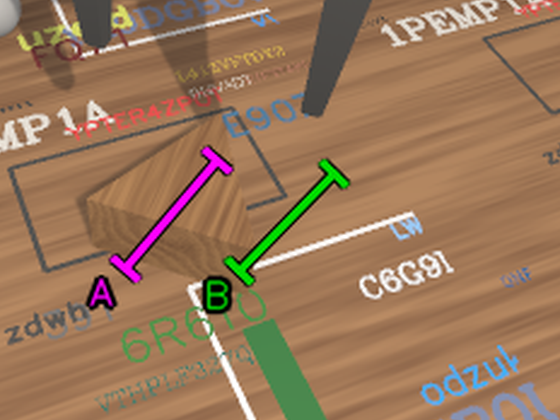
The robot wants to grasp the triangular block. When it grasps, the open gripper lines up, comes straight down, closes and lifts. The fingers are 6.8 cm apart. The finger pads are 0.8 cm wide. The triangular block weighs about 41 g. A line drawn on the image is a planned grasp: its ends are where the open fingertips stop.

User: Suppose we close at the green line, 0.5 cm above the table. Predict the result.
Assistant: A finger hits the triangular block on the way in.
